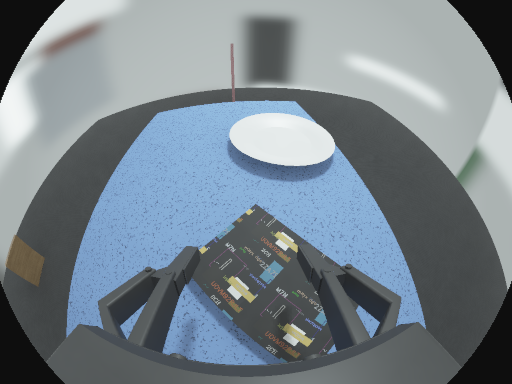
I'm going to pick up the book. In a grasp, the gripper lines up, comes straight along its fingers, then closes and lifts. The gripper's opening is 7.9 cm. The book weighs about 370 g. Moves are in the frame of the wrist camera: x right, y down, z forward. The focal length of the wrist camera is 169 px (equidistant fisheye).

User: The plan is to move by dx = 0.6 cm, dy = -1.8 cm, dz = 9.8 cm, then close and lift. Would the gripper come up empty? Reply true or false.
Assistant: true

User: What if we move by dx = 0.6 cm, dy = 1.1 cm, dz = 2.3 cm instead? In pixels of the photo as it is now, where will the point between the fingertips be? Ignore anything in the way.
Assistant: [255, 256]

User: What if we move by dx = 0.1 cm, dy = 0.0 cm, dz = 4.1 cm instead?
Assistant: [251, 239]

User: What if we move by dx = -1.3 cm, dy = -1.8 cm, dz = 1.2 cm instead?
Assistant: [232, 229]
